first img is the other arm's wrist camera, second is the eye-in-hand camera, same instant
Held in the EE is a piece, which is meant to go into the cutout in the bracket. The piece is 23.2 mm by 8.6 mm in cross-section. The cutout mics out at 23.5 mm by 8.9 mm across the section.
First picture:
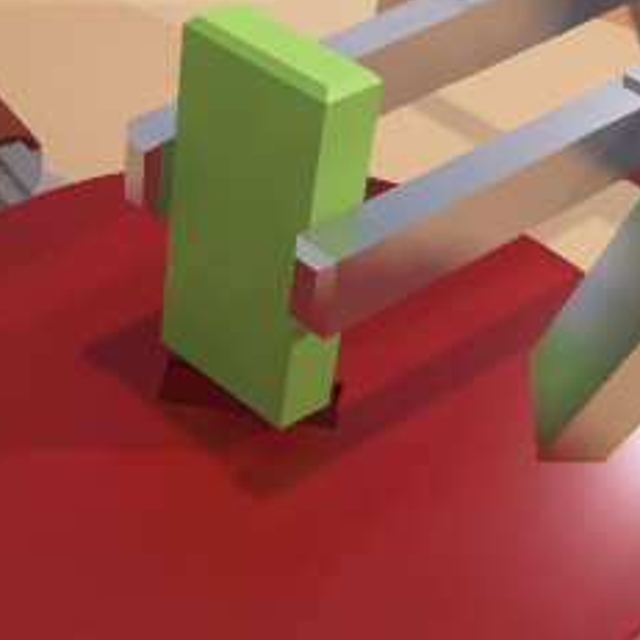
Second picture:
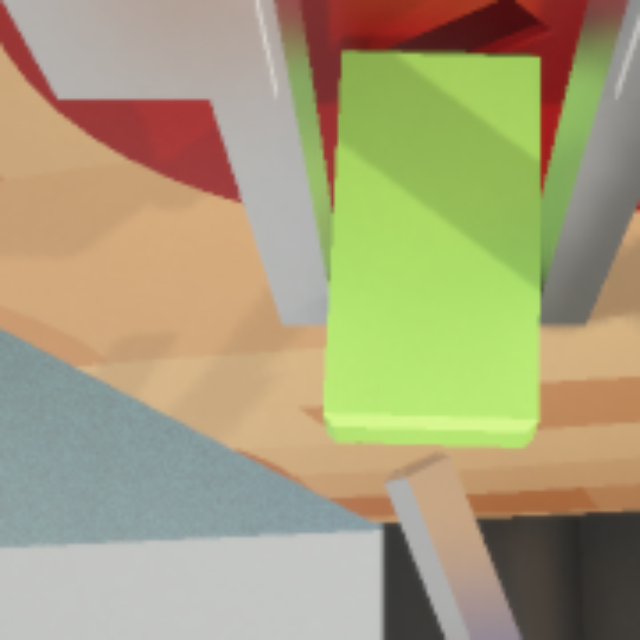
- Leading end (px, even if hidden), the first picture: [242, 378]
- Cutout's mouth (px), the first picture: [249, 390]
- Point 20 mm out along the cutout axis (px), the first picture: [263, 266]
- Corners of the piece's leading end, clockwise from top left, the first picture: [172, 349], [207, 332], [315, 409], [279, 428]
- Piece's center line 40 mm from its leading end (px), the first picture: [275, 95]
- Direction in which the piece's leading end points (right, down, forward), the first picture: [-0.02, 0.70, 0.71]
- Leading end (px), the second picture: [440, 66]
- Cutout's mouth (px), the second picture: [447, 50]
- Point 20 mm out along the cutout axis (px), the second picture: [449, 205]
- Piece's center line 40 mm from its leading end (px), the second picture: [431, 382]
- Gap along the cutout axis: 2 mm
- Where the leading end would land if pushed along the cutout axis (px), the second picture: [440, 53]
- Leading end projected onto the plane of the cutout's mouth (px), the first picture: [241, 389]
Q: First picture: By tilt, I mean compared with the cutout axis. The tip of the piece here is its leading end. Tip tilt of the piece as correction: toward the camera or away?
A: As correction, the tip should be tilted 3° away from the camera.
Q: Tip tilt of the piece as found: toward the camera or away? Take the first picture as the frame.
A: As found, the tip is tilted 3° toward the camera.
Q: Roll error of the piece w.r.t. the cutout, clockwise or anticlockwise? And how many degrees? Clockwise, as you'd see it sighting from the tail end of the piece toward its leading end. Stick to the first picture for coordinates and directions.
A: Clockwise, 38°
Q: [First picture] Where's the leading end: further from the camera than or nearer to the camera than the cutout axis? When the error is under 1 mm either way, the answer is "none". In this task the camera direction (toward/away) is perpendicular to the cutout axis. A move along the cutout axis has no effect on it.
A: none
